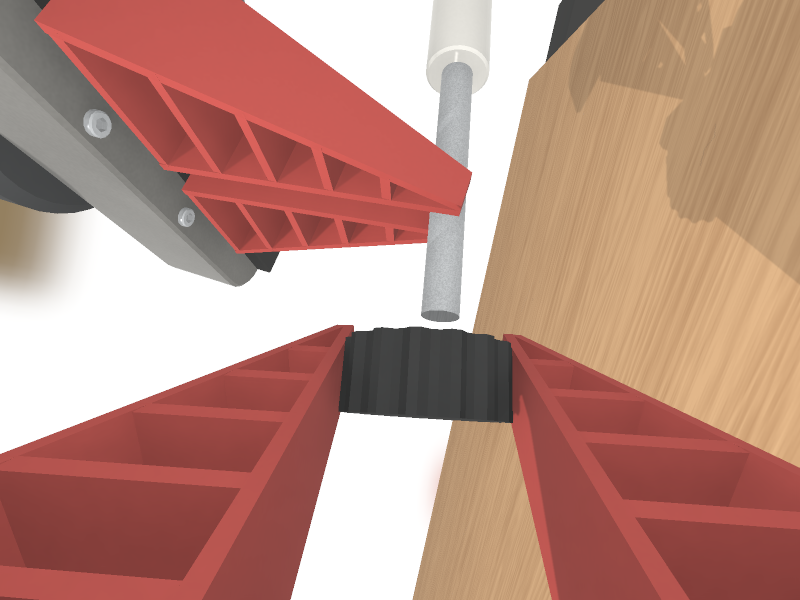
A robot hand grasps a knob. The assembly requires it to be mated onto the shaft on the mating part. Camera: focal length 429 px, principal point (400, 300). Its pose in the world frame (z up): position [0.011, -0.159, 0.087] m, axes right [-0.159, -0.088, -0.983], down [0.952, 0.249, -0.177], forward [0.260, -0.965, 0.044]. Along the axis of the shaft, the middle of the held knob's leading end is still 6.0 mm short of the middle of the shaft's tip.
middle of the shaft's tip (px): (440, 316)
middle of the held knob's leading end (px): (427, 344)
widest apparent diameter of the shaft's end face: 38 px
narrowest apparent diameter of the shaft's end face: 12 px
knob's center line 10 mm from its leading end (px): (425, 398)
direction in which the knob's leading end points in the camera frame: [0.06, -0.96, 0.28]
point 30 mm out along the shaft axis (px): (428, 481)
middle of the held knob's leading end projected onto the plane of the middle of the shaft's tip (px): (430, 315)
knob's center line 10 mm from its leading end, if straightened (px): (423, 397)
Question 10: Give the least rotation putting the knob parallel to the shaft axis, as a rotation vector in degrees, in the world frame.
[1, -2, 3]
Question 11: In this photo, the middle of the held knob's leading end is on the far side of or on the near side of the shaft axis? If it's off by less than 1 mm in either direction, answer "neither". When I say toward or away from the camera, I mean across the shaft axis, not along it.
neither
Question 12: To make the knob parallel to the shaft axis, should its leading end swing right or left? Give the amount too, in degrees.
right, 2°
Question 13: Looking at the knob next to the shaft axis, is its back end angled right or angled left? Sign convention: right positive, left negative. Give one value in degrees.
2
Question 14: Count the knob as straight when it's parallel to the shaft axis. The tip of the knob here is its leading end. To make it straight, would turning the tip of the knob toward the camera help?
No
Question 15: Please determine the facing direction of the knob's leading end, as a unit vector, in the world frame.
[-0.85, -0.51, 0.12]
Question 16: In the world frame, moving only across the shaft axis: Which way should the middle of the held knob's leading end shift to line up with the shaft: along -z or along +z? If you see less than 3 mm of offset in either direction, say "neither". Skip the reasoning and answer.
neither
